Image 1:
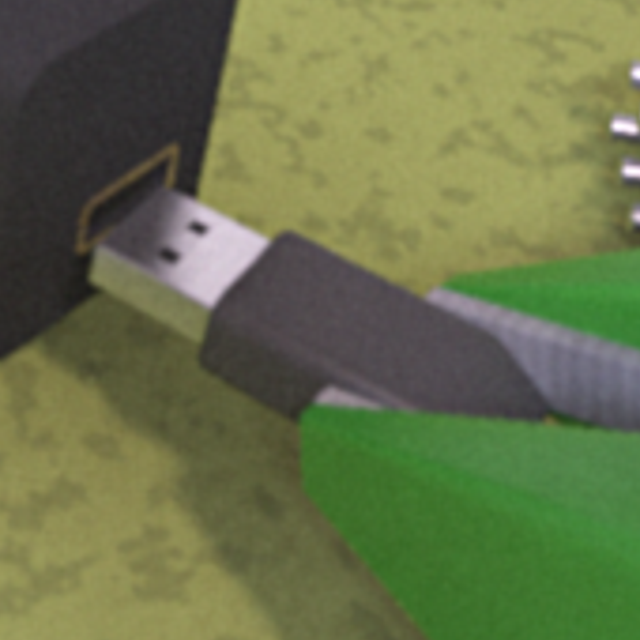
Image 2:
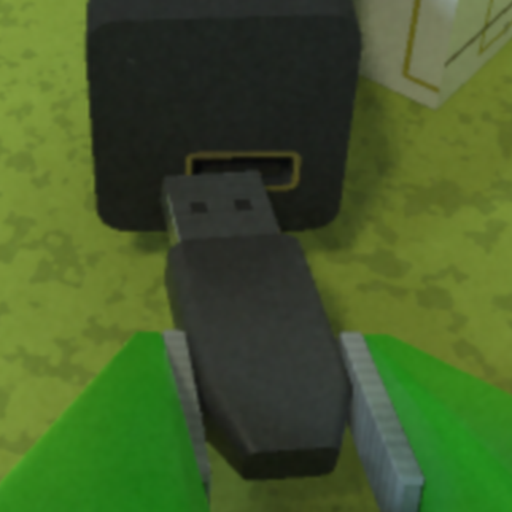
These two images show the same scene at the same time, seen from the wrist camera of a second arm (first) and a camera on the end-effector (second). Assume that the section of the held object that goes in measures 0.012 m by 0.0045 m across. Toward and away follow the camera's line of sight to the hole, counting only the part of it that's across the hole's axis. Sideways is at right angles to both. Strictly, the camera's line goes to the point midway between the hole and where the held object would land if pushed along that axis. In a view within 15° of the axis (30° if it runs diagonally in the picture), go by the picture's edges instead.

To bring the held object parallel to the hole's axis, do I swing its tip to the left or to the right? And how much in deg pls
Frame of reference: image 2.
8 degrees right
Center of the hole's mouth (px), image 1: [128, 198]
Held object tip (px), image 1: [125, 231]
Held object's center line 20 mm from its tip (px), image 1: [325, 340]
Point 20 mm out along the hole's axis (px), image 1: [305, 319]
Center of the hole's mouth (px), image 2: [241, 171]
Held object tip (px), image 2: [209, 185]
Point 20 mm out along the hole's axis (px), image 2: [257, 298]
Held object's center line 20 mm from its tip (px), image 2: [247, 316]
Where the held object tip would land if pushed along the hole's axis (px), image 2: [207, 168]
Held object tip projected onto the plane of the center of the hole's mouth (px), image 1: [100, 213]
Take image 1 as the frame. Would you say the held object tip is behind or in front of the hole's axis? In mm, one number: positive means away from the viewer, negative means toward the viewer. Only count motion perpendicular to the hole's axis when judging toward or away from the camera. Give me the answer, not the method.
-3.4
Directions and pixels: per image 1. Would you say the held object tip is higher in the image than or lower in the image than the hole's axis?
Lower
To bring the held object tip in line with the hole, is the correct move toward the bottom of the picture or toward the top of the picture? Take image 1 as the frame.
Up
